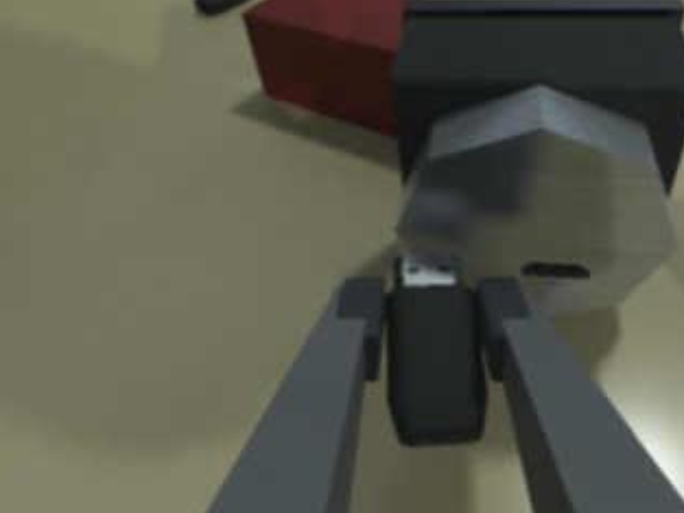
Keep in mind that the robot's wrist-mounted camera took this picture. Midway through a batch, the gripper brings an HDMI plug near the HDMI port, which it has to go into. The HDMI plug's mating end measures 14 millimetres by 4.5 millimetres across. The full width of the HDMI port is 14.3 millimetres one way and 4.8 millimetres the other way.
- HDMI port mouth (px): [555, 270]
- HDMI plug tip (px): [426, 258]
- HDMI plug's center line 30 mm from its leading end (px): [438, 404]
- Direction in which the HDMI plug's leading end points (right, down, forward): [-0.05, -0.72, 0.69]
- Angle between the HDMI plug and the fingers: 35°
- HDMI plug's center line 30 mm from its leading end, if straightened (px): [404, 397]
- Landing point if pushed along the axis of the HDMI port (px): [429, 243]
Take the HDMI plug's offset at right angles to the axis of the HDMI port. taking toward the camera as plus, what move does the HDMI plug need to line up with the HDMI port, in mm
-6 mm
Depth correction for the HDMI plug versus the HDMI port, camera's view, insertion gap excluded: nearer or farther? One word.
farther
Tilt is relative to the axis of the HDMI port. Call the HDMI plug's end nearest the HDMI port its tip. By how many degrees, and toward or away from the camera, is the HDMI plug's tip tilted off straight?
5 degrees, toward the camera.
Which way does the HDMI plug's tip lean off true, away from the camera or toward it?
Toward
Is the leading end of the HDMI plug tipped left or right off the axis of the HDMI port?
Left
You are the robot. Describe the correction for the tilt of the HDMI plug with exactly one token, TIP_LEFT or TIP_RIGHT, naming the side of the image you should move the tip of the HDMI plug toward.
TIP_RIGHT
